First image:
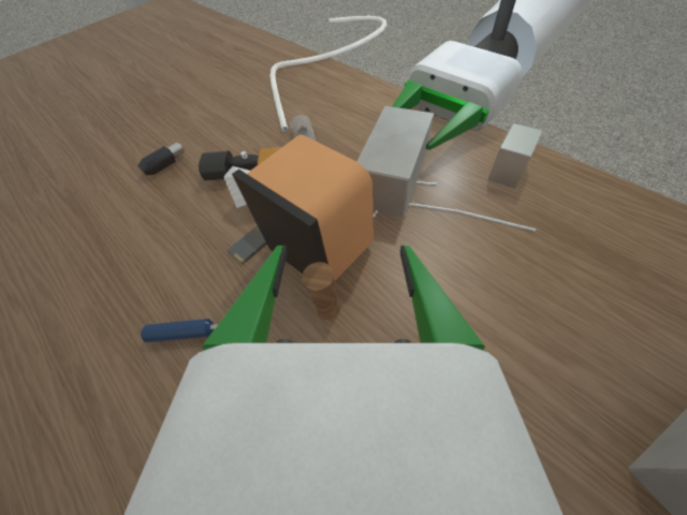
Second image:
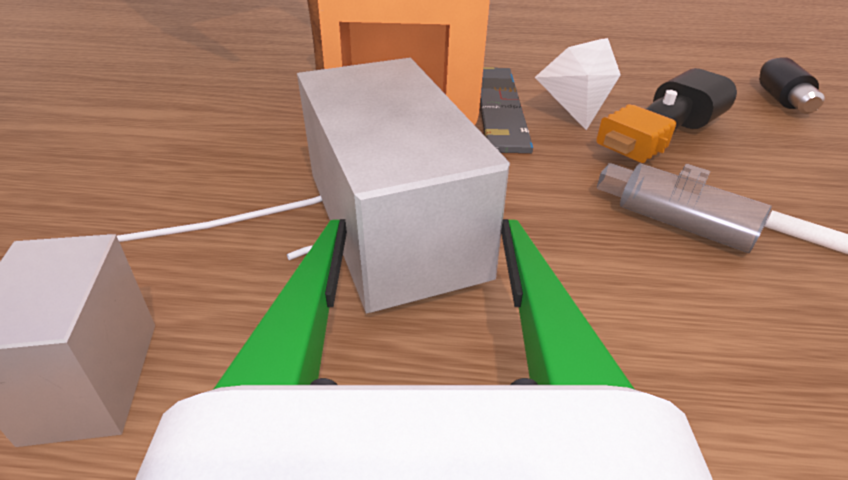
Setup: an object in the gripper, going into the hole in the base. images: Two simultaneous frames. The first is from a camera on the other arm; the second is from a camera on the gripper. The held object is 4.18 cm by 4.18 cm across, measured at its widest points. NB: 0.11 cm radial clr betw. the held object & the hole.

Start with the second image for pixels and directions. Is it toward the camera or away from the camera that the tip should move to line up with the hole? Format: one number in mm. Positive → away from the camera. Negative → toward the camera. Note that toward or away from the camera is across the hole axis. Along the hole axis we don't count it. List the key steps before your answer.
The second image: tip at [358, 117], hole at [395, 76]
The first image: tip at [379, 194], hole at [342, 206]
Let g be the gap along the axis, d the offset away from the second image's camera, and s the offset to the right in the second image
s ≈ -11.7 mm
In the second image it looks 16.6 mm out along the axis: 0.38 g + 0.92 d + 0.06 s = 16.6
In the first image it looks 28.1 mm out along the axis: 0.89 g - 0.33 d - 0.32 s = 28.1
Solving: g = 29.8 mm, d = 6.5 mm
Answer: -6.5
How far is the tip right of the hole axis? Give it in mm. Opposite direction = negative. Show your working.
Tip at [358, 117], hole at [395, 76]
Gap along the axis ≈ 29.8 mm
Pushed straight in, it lands at [365, 85]
Its miss has a component of 27.9 px left
Scale that way ≈ 2.37 px/mm
Offset = 27.9 / 2.37 = 11.8 mm
Answer: -11.8
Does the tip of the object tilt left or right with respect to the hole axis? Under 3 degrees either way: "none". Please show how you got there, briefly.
Tip at [358, 117]
50 mm back along its center line: [399, 184]
If it were straight, that would be at [343, 189]
The difference has a component of 54.3 px right
At about 3.2 px/mm, that's 54.3 / 3.2 = 17.0 mm
Its back end leans asin(17.0 / 50) = 20° that way, so its tip points left
Answer: Left
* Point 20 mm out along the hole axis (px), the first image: [359, 190]
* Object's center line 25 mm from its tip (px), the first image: [389, 172]
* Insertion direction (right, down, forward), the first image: [-0.65, 0.66, -0.36]
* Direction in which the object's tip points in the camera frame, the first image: [-0.35, 0.80, -0.48]
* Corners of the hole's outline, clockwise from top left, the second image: [338, 21], [449, 24], [444, 125], [346, 123]
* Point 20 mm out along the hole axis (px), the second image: [392, 96]
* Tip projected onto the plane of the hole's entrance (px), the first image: [355, 218]
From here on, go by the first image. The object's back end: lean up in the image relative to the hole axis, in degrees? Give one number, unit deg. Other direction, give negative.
17
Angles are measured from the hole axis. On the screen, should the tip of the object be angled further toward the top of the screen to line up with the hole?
Yes
